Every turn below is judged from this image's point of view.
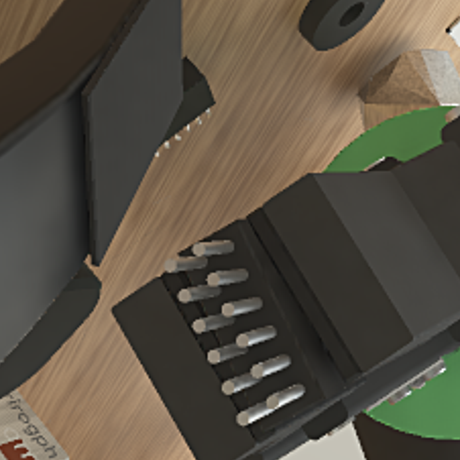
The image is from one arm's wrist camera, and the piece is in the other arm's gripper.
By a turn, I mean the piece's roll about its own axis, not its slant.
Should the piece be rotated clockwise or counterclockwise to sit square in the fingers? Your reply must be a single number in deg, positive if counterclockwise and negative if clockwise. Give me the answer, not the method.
5
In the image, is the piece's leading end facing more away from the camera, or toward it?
toward
